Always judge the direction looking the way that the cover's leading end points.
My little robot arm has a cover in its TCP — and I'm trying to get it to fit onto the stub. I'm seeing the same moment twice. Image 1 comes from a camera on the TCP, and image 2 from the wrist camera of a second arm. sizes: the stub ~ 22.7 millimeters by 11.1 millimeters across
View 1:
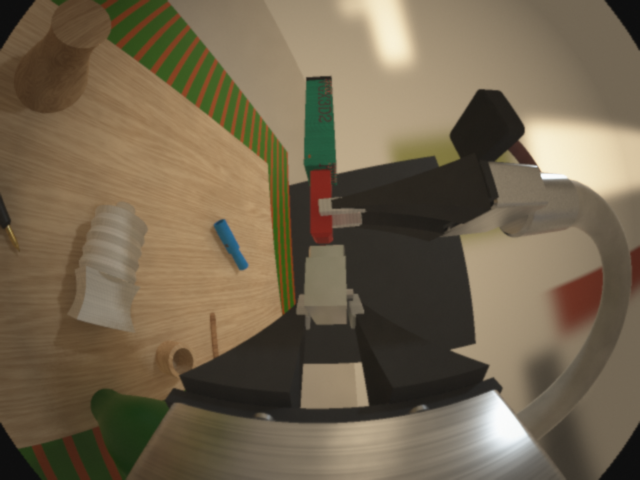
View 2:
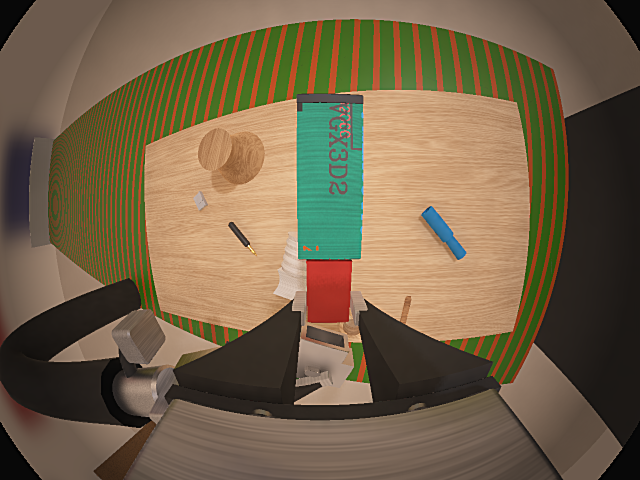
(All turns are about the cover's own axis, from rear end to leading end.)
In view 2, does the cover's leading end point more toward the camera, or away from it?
toward
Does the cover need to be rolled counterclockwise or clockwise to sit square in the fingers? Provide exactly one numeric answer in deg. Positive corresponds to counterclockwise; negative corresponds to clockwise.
-6
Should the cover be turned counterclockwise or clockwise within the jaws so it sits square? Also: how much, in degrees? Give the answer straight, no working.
6° clockwise
